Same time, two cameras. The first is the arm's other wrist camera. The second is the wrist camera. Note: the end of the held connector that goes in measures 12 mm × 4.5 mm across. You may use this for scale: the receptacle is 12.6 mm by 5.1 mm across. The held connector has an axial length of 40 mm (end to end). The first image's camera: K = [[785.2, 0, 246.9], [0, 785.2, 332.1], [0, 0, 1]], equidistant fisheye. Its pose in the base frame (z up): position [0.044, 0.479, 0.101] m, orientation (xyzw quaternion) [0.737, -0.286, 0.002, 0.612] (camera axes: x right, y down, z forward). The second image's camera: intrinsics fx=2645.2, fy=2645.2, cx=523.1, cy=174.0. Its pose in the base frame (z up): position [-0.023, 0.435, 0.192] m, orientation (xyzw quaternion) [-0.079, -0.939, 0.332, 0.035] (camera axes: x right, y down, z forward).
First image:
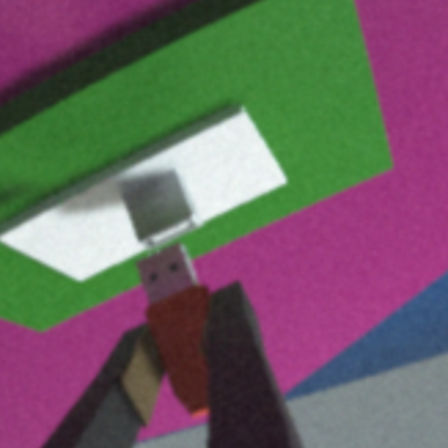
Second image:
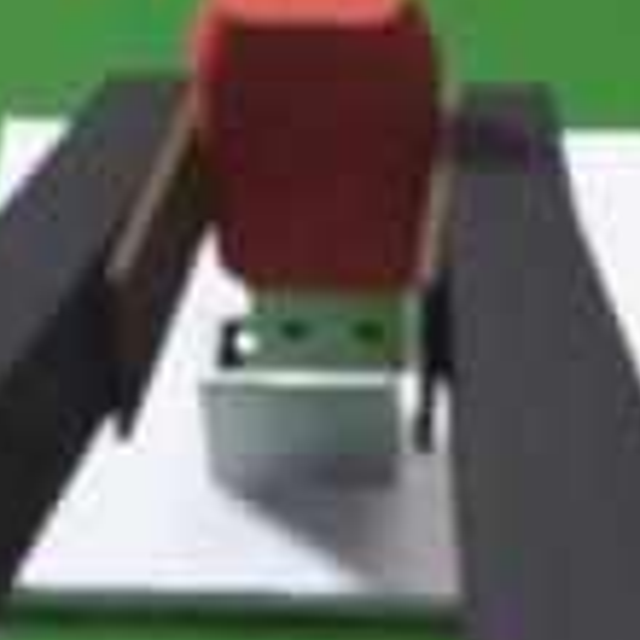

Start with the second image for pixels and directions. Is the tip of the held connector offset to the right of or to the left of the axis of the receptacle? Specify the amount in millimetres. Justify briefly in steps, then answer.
Tip at x=336, y=350, receptacle at x=298, y=346
Gap along the axis ≈ 5.1 mm
Pushed straight in, it lands at x=339, y=388
Its miss has a component of 37.5 px to the right
Scale that way ≈ 13.05 px/mm
Offset = 37.5 / 13.05 = 2.9 mm
Final answer: right, 2.9 mm

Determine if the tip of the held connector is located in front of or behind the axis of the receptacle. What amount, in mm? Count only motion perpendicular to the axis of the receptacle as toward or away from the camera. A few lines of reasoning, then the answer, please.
The second image: tip at x=336, y=350, receptacle at x=298, y=346
The first image: tip at x=159, y=253, receptacle at x=170, y=234
Let g be the gap along the axis, d the offset away from the second image's camera, and s the offset to the right in the second image
s ≈ 2.9 mm
In the second image it looks -0.6 mm out along the axis: 0.58 g + 0.81 d - 0.01 s = -0.6
In the first image it looks 3.5 mm out along the axis: 0.92 g + 0.37 d + 0.14 s = 3.5
Solving: g = 5.1 mm, d = -4.4 mm
Final answer: in front, 4.4 mm

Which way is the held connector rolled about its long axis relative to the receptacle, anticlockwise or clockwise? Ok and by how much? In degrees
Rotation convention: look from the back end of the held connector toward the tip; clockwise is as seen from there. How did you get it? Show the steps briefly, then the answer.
Across its tip, its midline runs from x=256, y=347 to x=416, y=353
Matched to the receptacle, that would run from x=256, y=348 to x=416, y=352
So it's rolled about 1° clockwise
Final answer: clockwise, 1°

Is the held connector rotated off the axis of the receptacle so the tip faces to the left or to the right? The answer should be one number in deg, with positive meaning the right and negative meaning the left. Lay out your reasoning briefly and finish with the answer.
Tip at x=336, y=350
30 mm back along its center line: x=318, y=88
If it were straight, that would be at x=318, y=88
The difference has a component of 0.0 px to the right
At about 15.17 px/mm, that's 0.0 / 15.17 = 0.0 mm
Its back end leans asin(0.0 / 30) = 0° that way
Final answer: 0

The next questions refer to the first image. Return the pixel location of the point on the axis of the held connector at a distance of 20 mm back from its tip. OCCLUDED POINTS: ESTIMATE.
x=186, y=328

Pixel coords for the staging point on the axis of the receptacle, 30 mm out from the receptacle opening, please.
x=212, y=344

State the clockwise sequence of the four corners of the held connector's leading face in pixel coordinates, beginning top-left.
x=134, y=261, x=178, y=240, x=184, y=245, x=141, y=266

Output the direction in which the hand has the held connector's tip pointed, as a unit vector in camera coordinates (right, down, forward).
[-0.35, -0.90, 0.25]

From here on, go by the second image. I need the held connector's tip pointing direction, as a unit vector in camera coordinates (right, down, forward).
[-0.01, 0.63, 0.78]

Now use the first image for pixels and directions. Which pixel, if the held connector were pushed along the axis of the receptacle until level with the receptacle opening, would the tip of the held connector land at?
x=152, y=235

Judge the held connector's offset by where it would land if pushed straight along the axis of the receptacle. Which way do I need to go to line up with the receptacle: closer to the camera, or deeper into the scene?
Deeper into the scene.
